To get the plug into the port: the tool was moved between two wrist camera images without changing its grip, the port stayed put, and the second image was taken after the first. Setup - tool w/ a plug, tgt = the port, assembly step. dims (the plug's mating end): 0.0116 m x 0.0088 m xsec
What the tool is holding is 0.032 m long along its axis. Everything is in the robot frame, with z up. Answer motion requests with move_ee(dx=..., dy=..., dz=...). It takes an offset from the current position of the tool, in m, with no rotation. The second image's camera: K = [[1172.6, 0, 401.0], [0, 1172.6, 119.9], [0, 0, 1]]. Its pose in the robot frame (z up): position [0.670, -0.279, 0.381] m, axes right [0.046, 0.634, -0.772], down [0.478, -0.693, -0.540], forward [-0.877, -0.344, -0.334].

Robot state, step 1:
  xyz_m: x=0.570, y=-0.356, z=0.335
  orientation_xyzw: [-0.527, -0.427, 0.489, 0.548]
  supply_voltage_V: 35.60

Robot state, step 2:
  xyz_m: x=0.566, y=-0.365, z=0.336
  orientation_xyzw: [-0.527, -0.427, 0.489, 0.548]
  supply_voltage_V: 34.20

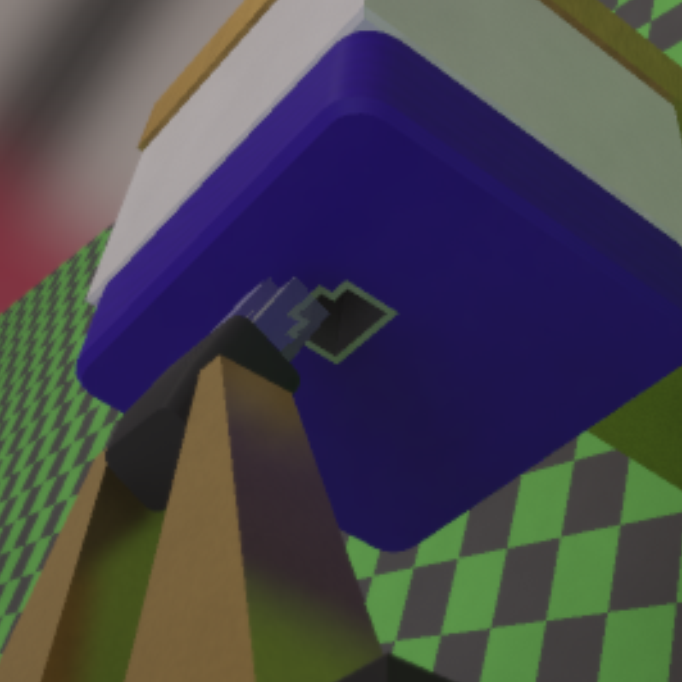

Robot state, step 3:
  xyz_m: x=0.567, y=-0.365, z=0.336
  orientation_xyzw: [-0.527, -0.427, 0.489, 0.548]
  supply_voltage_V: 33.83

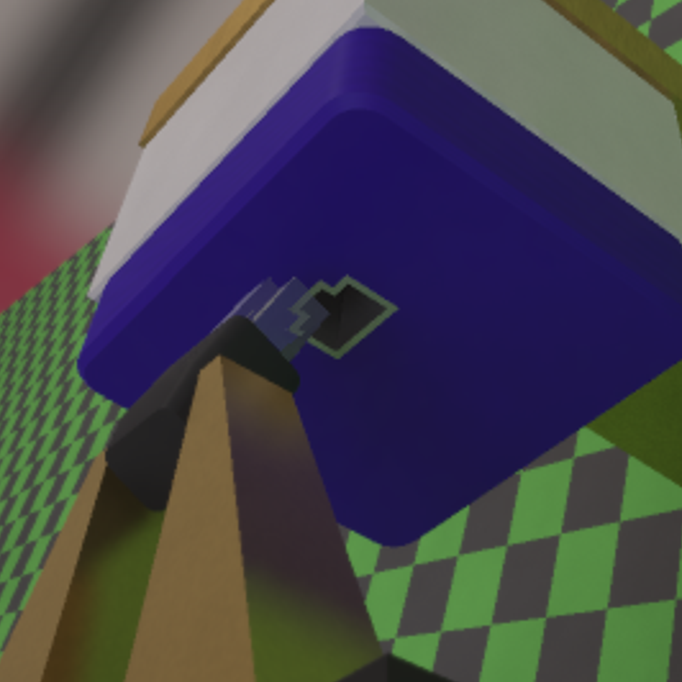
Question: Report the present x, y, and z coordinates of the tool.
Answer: x=0.567, y=-0.365, z=0.336
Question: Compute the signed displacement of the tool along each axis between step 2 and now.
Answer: x=0.001, y=0.000, z=0.000
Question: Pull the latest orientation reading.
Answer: [-0.527, -0.427, 0.489, 0.548]
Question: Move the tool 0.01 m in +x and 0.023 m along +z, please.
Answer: move_ee(dx=0.010, dy=0.000, dz=0.023)
